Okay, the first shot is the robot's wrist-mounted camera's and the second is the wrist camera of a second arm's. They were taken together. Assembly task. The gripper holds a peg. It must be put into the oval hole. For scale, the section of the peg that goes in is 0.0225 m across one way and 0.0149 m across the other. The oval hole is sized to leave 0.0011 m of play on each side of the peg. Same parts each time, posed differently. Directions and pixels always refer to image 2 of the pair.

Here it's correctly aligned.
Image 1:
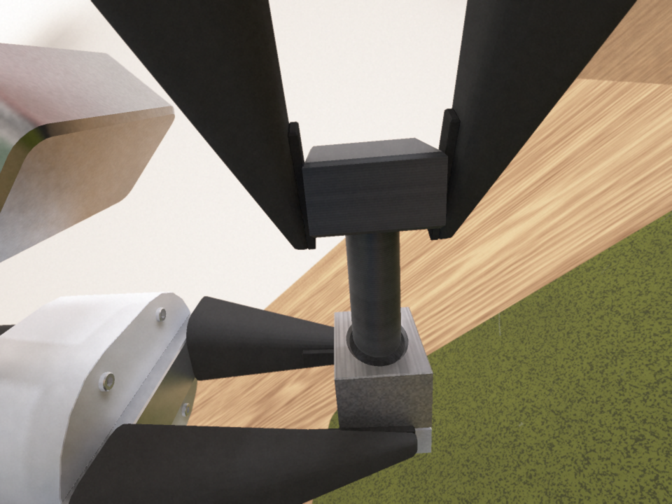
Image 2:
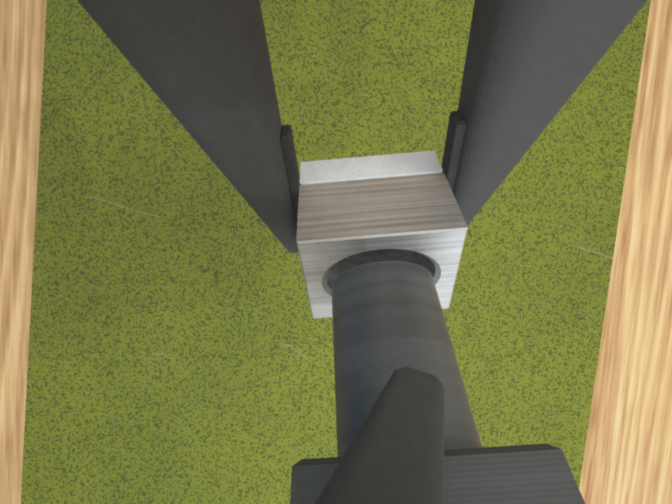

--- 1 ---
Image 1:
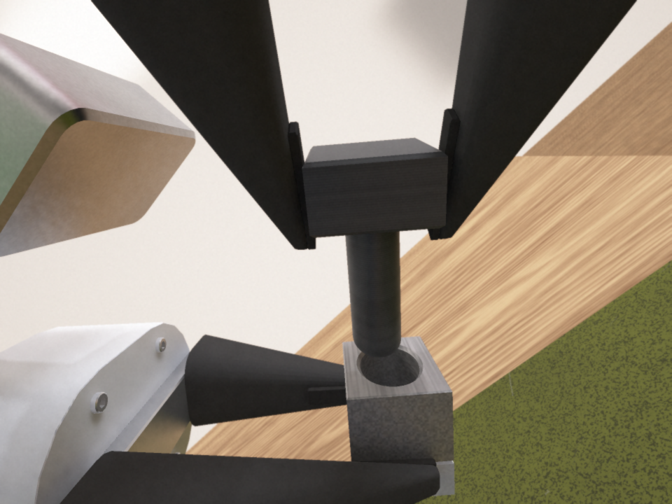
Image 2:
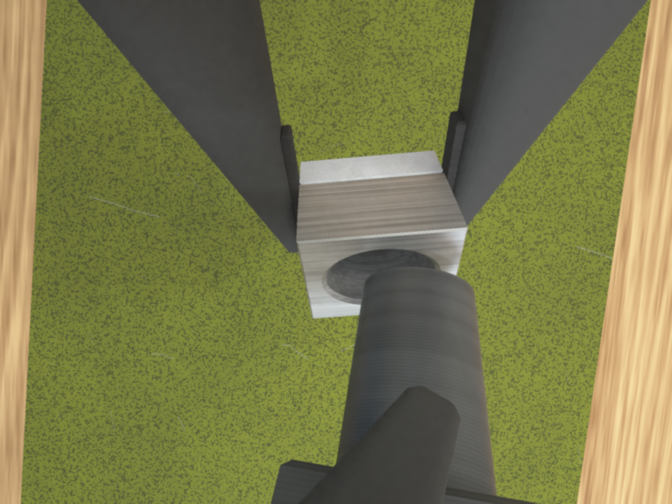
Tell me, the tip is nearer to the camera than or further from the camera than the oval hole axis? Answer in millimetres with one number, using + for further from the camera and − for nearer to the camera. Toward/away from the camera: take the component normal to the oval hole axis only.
-1.3
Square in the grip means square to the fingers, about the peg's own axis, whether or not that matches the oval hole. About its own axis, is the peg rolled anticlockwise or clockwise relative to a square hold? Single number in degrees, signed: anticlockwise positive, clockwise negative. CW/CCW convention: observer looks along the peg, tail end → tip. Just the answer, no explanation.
0.0
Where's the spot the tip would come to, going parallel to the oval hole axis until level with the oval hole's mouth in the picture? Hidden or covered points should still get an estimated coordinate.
(412, 269)
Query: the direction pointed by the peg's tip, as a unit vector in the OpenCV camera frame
[0.17, -0.70, 0.69]

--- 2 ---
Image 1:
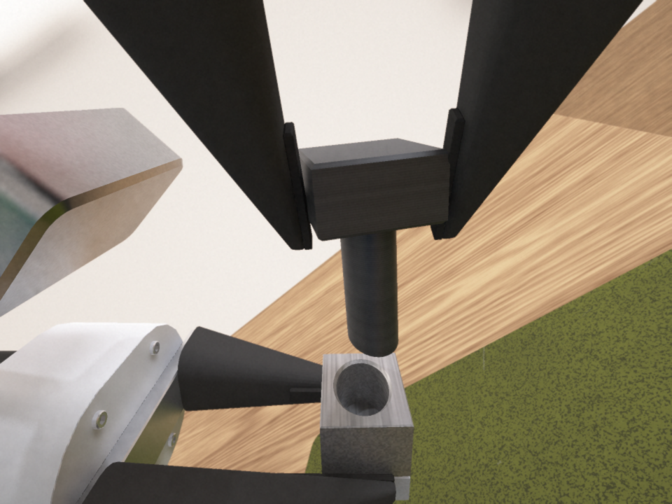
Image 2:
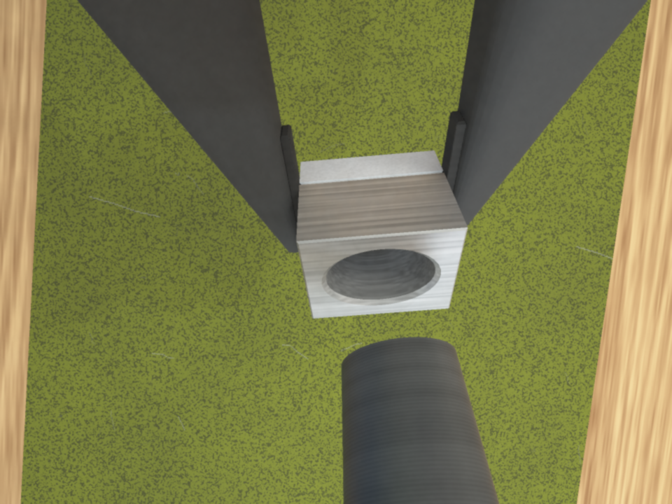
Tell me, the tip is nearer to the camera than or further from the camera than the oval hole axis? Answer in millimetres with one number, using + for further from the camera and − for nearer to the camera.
+3.1
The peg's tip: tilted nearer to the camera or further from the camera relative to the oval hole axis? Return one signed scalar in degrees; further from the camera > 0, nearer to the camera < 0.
+3.6
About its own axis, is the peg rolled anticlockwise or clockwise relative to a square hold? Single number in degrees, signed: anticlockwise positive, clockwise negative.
+11.5
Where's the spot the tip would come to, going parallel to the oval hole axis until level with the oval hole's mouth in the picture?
(385, 287)
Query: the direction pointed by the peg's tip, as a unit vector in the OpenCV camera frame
[0.00, -0.67, 0.75]
